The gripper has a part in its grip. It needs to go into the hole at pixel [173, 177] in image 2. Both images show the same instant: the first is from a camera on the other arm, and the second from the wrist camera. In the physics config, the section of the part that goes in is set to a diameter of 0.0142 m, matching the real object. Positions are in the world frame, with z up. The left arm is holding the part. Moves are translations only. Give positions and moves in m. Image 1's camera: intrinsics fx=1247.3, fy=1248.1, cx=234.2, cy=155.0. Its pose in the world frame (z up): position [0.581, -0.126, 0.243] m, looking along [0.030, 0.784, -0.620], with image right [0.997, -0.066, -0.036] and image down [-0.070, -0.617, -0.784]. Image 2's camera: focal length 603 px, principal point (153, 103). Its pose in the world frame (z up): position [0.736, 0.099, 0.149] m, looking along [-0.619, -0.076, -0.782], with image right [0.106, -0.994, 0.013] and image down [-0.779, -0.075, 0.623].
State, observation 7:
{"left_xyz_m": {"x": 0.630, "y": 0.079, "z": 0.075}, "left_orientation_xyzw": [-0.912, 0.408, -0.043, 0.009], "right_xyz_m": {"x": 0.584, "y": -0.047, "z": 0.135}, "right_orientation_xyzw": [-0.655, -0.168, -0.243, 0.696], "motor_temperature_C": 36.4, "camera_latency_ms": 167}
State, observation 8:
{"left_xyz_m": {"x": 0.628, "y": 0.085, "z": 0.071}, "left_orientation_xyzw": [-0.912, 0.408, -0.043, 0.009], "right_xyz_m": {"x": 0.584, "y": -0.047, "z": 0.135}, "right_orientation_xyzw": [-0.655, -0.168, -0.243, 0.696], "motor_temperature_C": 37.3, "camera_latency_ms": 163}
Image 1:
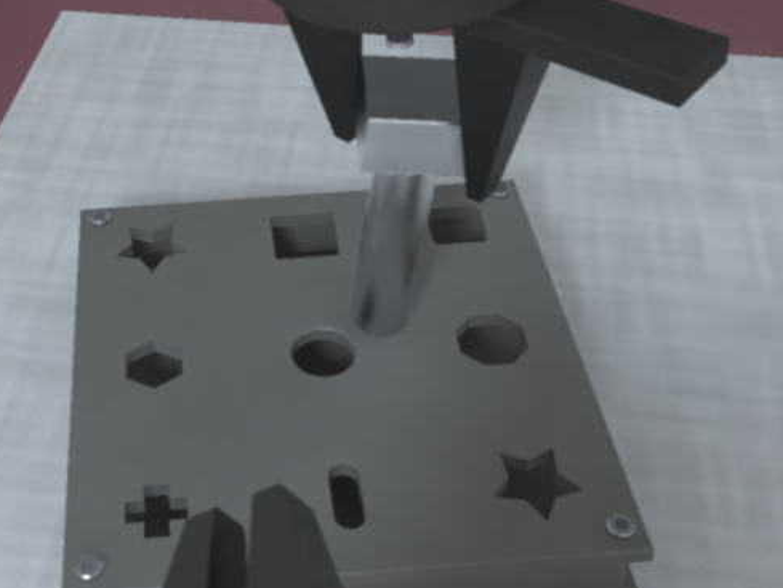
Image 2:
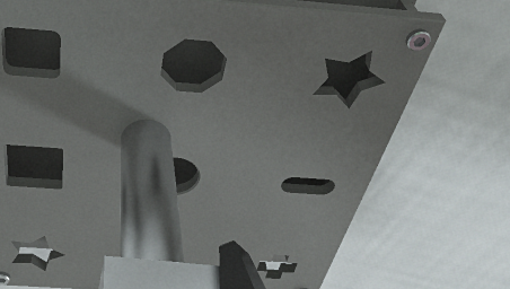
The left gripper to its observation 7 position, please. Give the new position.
{"x": 0.630, "y": 0.079, "z": 0.075}
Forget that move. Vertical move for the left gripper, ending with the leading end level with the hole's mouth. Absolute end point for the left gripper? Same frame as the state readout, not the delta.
{"x": 0.628, "y": 0.085, "z": 0.070}
